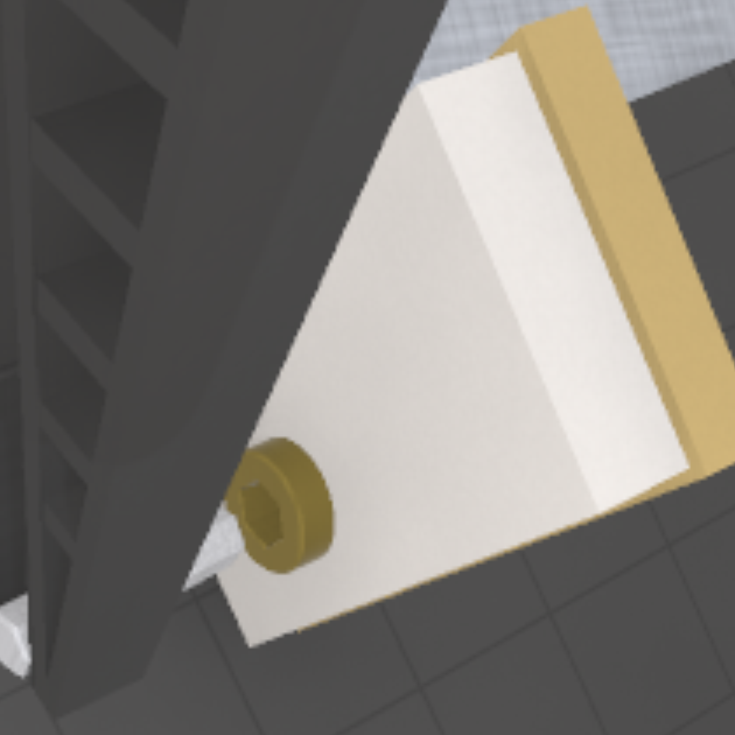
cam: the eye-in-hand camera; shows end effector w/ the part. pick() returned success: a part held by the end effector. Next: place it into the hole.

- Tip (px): (224, 532)
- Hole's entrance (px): (260, 514)
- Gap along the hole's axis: 6.6 mm
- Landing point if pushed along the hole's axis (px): (270, 511)
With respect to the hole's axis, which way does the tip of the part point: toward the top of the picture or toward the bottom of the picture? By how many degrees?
Up, 2°
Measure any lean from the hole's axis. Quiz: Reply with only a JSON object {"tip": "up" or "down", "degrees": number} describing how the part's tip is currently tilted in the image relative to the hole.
{"tip": "up", "degrees": 2}
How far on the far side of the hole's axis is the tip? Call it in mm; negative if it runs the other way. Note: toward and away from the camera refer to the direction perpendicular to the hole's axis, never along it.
-2.3
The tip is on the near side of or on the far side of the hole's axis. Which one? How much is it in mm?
Near side, 2.3 mm
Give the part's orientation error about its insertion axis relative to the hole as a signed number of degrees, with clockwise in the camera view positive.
-16°
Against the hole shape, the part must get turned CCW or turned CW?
CW
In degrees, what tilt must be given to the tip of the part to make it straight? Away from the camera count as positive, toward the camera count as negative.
-8°
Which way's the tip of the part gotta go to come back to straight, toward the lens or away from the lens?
Toward
